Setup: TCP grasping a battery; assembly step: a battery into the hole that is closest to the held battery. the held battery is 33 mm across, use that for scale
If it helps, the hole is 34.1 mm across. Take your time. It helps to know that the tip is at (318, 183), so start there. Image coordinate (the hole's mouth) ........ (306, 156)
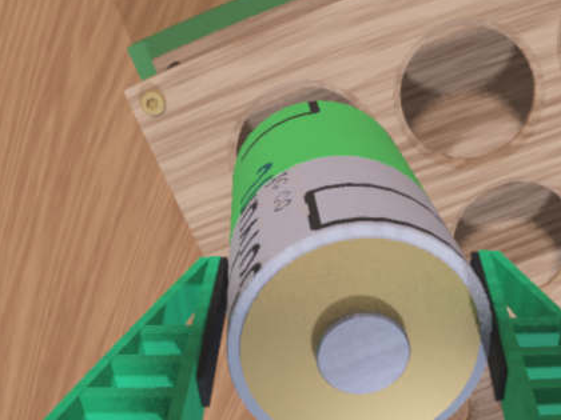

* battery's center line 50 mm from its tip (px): (351, 307)
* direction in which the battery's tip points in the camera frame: [-0.12, -0.48, 0.87]
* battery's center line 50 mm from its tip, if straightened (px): (335, 304)
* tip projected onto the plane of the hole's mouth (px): (311, 131)

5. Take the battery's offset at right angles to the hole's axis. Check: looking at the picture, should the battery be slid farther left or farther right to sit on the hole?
Farther left

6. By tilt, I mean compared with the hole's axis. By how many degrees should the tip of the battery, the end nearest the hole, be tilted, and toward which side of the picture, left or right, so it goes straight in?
2° to the right

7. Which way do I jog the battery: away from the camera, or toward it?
away

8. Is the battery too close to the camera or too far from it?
Too close
